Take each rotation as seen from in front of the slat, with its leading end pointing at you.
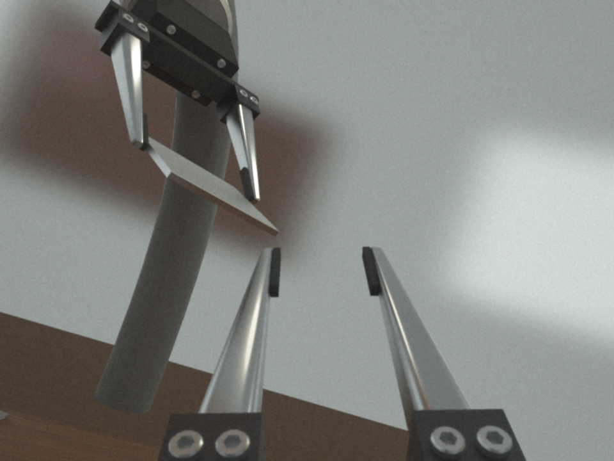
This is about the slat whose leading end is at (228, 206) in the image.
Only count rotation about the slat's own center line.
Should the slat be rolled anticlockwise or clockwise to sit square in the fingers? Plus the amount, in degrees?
Anticlockwise, 3°

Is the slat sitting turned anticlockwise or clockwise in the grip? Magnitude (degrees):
Clockwise, 3°
